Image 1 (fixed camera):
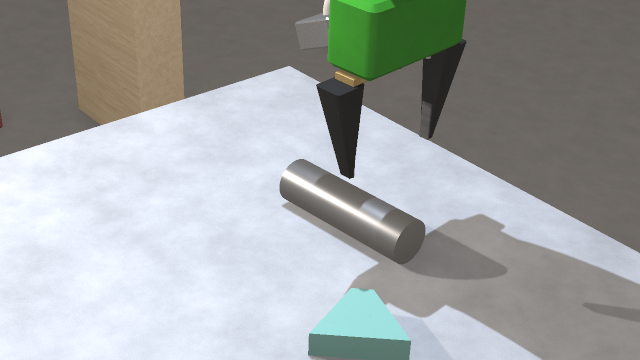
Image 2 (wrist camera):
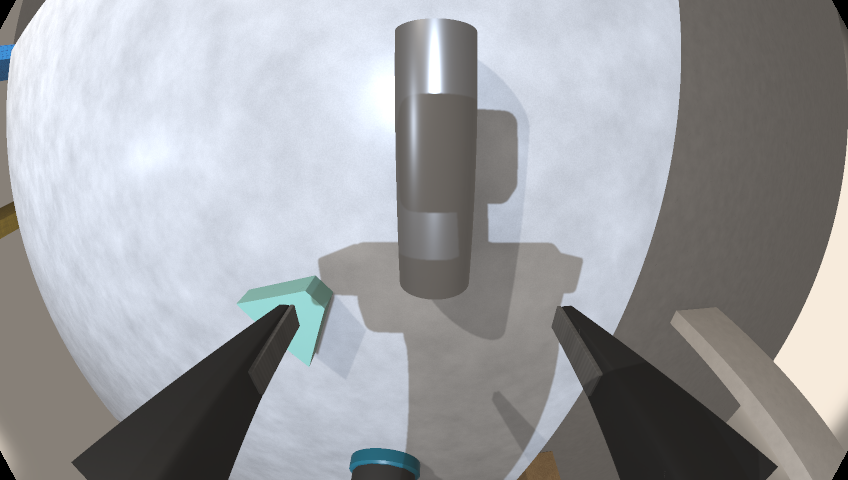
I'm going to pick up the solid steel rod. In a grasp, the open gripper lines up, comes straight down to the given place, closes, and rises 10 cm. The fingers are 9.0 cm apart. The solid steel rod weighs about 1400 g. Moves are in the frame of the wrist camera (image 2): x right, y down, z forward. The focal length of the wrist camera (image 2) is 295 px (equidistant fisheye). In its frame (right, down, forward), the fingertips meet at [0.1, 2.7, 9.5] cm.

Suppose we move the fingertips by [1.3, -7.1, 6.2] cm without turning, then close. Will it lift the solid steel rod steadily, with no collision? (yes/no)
yes

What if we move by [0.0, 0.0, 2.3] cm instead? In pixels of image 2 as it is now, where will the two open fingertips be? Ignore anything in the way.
[319, 302] and [531, 303]

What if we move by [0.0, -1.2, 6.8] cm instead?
[345, 265] and [504, 266]

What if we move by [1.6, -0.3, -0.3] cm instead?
[336, 310] and [595, 305]

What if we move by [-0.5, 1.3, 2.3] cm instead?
[310, 330] and [518, 332]
